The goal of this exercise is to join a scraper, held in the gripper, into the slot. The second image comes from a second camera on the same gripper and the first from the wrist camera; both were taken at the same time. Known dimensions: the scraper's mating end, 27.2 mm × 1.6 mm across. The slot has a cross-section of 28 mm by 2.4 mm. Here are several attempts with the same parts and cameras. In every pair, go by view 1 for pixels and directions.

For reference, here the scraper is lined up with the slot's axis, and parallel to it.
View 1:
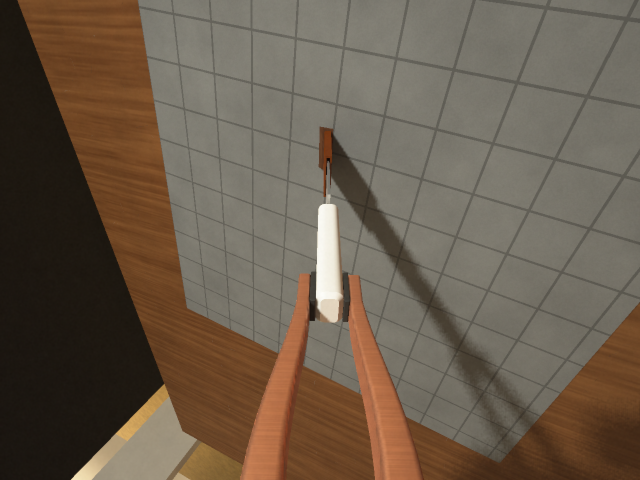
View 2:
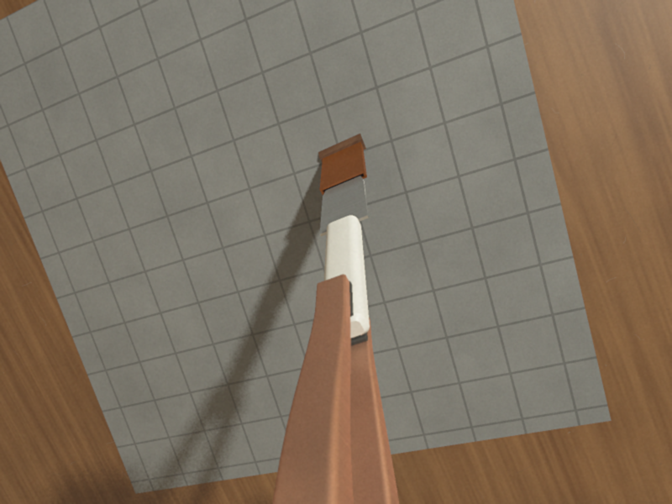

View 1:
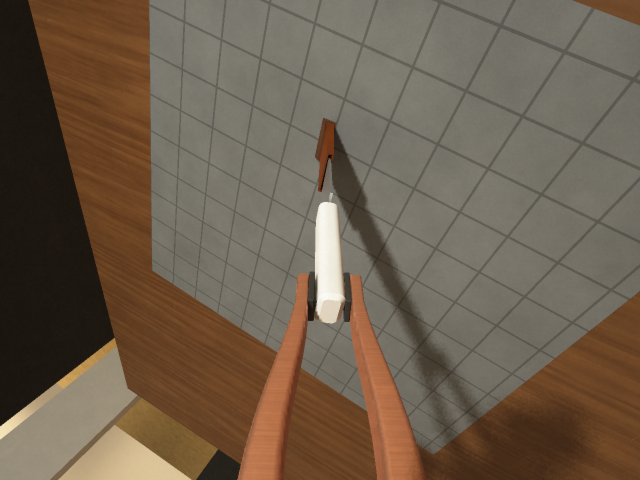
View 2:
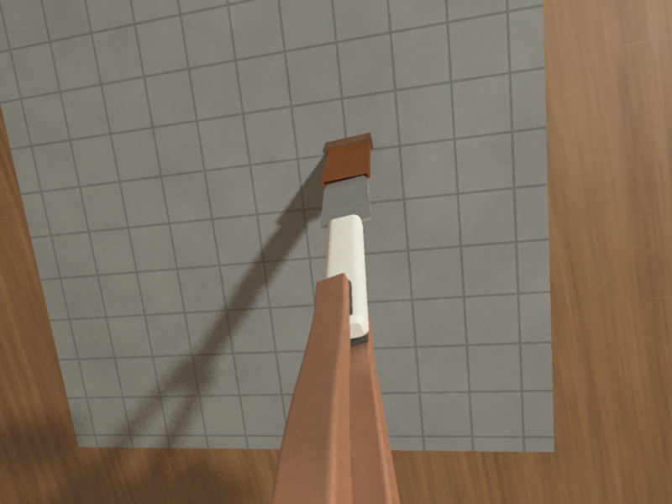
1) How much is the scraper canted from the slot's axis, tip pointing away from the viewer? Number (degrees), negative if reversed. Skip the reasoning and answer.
3
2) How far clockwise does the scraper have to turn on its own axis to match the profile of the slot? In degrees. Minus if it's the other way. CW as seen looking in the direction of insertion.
2
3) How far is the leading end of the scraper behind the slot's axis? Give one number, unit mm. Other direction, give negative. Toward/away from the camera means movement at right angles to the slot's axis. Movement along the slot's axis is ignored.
-0.2
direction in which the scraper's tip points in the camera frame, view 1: [0.00, -0.59, 0.81]

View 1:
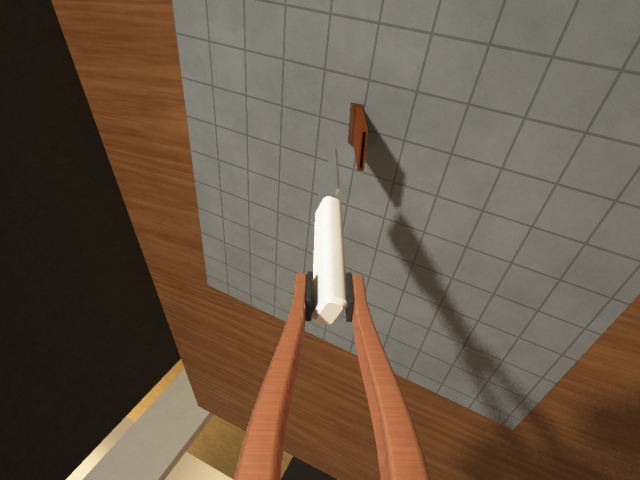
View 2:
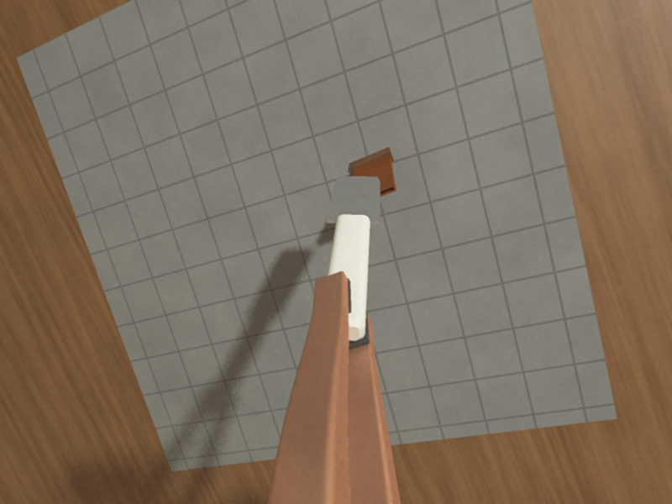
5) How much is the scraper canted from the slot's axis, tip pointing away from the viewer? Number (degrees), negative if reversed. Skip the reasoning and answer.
-3
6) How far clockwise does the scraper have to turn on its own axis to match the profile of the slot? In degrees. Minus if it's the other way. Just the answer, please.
-23
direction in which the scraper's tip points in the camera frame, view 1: [0.01, -0.64, 0.77]
